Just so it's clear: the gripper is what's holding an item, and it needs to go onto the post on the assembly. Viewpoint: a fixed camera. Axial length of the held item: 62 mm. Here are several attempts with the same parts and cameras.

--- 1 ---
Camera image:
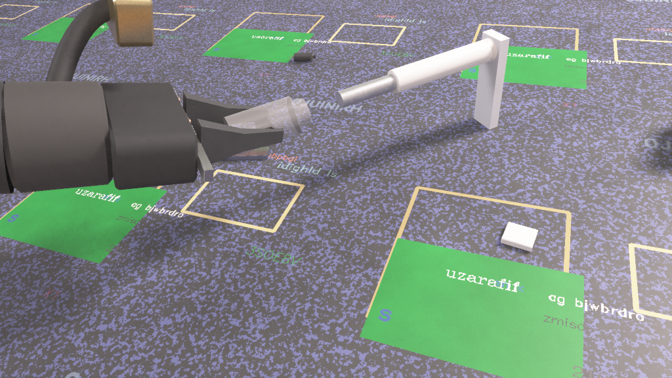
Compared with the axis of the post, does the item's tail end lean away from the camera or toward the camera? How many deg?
0°

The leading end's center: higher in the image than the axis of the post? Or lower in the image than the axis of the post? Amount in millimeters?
0.0 mm
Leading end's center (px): [305, 111]
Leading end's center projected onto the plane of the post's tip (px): [339, 99]
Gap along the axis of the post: 29.5 mm

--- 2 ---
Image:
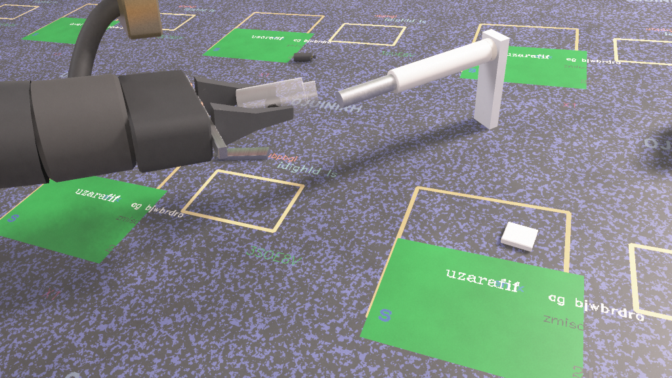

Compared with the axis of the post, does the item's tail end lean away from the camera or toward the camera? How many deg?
Away, 17°

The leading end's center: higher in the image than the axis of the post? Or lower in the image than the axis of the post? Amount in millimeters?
Higher, 10.0 mm
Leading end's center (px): [317, 93]
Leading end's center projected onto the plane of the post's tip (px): [333, 88]
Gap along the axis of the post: 14.6 mm

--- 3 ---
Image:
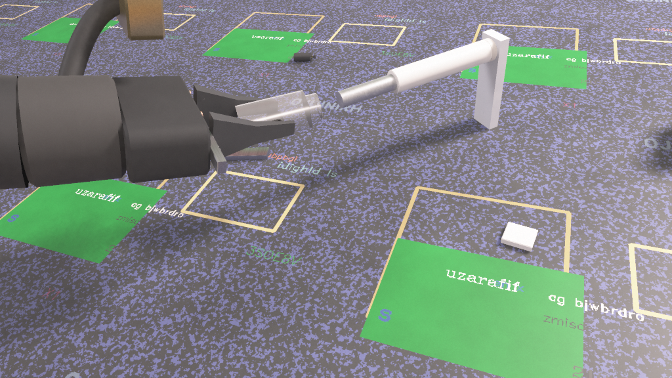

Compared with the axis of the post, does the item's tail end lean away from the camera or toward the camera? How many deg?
Away, 8°

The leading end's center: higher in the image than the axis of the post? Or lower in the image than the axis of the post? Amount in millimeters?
Higher, 0.4 mm
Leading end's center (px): [318, 106]
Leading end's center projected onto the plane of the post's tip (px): [342, 98]
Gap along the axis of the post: 20.5 mm

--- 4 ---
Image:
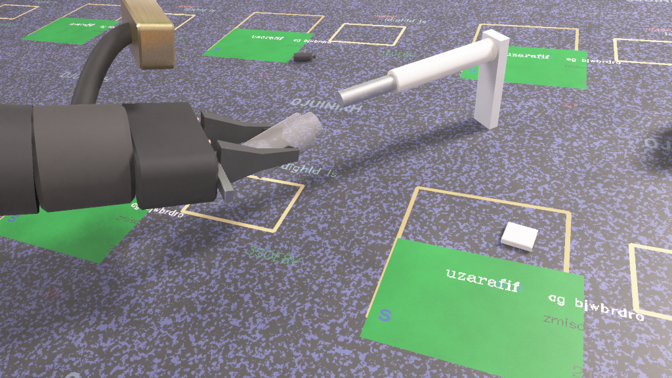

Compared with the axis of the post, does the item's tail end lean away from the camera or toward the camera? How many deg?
Toward, 4°

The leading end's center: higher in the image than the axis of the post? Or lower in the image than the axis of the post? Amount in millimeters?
Lower, 11.2 mm
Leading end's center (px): [315, 123]
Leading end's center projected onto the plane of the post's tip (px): [340, 114]
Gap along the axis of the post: 22.8 mm

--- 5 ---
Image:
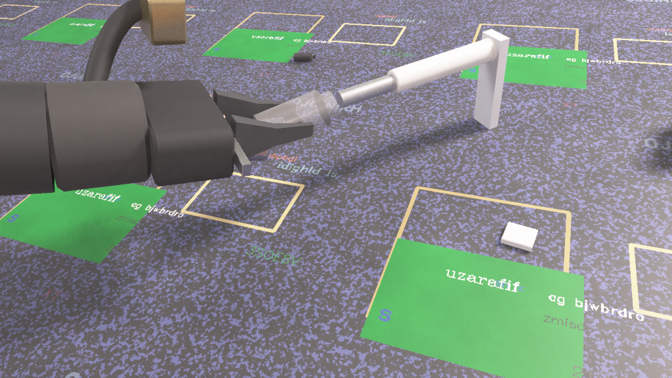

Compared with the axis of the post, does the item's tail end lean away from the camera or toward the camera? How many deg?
Away, 4°

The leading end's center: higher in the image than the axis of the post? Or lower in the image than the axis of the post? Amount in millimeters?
Lower, 1.1 mm
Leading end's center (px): [333, 103]
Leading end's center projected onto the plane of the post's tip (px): [342, 100]
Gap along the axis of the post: 7.5 mm

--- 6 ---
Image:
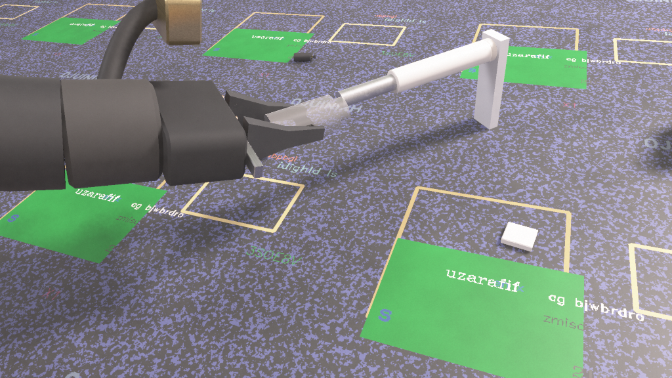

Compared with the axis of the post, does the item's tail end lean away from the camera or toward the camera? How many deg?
Away, 1°

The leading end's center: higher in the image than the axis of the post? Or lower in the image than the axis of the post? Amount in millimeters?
Lower, 8.4 mm
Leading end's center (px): [344, 109]
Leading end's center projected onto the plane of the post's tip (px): [345, 109]
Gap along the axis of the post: 0.4 mm

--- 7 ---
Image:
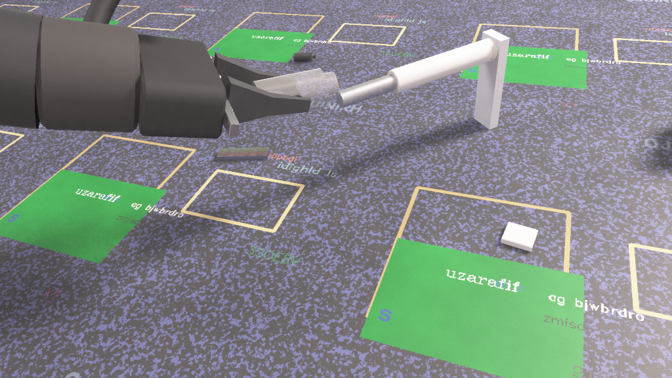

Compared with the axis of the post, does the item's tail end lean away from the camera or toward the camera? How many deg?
Away, 1°

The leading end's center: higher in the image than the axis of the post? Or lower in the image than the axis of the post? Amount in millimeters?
Higher, 12.0 mm
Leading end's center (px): [334, 85]
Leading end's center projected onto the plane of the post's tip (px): [338, 84]
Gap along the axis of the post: 3.1 mm

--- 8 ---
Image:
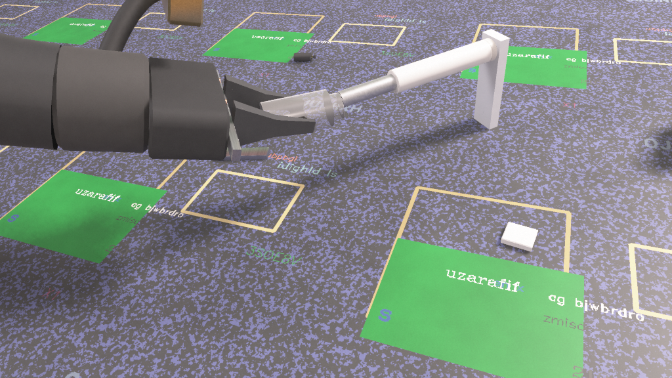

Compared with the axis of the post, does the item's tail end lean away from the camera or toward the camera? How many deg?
Away, 5°

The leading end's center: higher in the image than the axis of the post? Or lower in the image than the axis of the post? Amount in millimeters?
Lower, 4.4 mm
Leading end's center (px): [340, 105]
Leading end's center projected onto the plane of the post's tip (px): [342, 105]
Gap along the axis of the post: 1.6 mm
